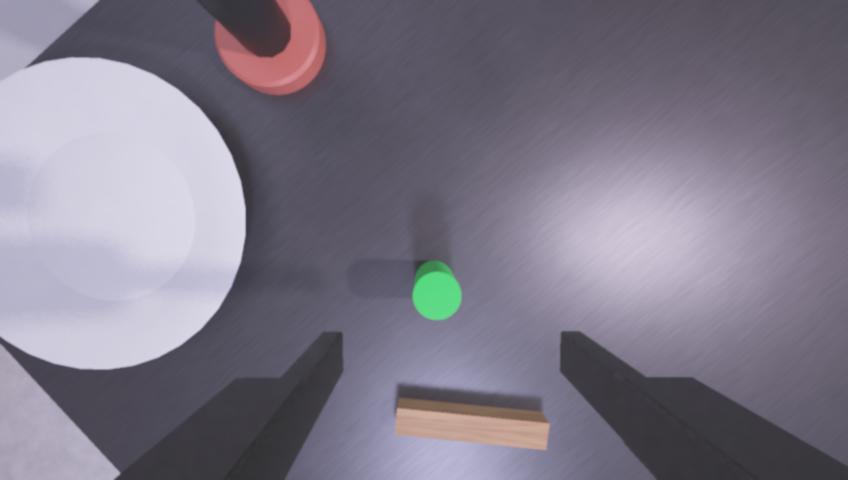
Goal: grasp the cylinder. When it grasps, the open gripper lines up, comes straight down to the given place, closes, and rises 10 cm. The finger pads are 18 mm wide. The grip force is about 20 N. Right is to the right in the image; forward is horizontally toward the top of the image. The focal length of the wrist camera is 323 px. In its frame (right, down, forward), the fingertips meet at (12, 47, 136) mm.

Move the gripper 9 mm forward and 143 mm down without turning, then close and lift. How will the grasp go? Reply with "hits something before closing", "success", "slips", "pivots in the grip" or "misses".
success

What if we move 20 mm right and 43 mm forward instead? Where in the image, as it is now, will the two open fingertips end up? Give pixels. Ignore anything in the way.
(389, 250) and (609, 250)

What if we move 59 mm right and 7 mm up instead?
(487, 359) and (716, 359)

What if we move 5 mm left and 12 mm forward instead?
(330, 325) and (548, 325)

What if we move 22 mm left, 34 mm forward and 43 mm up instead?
(225, 294) and (548, 294)

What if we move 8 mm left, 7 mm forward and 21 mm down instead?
(337, 321) and (526, 321)

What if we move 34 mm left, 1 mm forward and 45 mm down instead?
(301, 319) and (464, 319)

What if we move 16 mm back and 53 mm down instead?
(365, 344) and (521, 343)

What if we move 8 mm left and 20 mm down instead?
(336, 336) and (525, 335)
